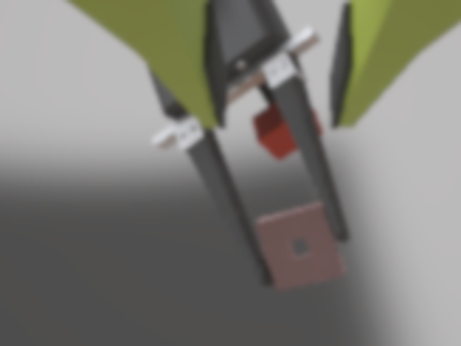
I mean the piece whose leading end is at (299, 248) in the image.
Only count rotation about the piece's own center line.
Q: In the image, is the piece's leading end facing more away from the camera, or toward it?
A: Toward
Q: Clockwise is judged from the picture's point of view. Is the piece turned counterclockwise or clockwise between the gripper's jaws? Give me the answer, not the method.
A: Clockwise
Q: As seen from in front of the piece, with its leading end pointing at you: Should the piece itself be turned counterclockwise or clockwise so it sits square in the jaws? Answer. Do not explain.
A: Counterclockwise
